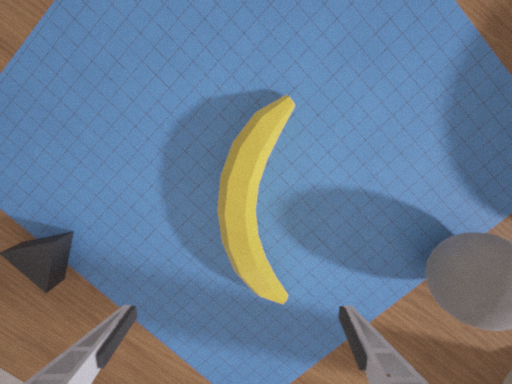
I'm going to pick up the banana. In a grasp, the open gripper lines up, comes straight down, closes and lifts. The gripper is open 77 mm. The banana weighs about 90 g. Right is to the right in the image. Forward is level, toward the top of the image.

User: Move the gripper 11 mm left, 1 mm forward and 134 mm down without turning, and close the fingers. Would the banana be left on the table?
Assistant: No.
